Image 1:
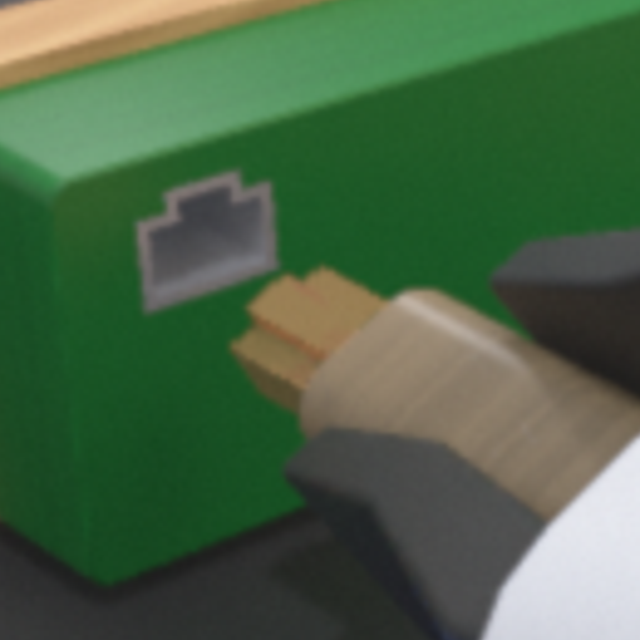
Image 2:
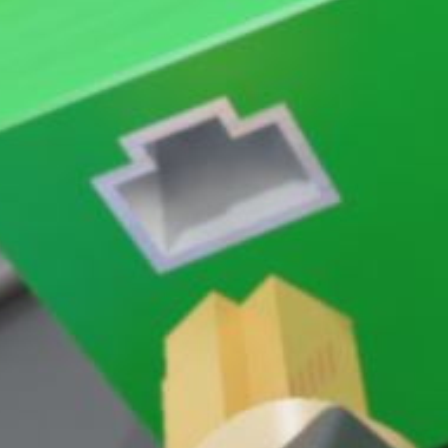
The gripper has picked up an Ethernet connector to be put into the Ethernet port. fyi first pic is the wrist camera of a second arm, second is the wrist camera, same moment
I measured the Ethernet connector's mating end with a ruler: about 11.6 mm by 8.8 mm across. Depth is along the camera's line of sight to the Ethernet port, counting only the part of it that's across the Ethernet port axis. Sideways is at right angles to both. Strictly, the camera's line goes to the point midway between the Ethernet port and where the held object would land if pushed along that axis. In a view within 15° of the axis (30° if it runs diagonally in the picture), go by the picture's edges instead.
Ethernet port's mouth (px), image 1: (208, 246)
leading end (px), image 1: (290, 329)
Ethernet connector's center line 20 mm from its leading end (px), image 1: (418, 400)
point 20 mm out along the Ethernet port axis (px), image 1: (331, 313)
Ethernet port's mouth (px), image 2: (219, 190)
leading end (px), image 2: (256, 348)
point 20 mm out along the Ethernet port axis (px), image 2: (238, 373)
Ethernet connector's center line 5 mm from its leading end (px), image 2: (262, 397)
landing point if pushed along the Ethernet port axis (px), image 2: (242, 231)
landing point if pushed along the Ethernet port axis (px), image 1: (210, 284)

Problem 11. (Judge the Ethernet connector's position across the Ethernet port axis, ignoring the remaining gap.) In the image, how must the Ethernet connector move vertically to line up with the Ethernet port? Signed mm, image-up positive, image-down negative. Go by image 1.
+3 mm

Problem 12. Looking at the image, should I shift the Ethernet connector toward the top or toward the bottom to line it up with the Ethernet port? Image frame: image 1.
Shift it toward the top of the image.

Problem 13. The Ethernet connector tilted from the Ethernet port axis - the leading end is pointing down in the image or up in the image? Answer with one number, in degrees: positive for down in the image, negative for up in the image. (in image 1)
0.0

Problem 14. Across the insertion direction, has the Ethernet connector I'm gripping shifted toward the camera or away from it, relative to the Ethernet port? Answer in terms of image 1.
It has shifted away from the camera.

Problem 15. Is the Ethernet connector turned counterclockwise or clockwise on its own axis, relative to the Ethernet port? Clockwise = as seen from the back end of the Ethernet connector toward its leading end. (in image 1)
counterclockwise

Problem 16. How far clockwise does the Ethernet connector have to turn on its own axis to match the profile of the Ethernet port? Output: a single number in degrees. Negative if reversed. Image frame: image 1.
25.6
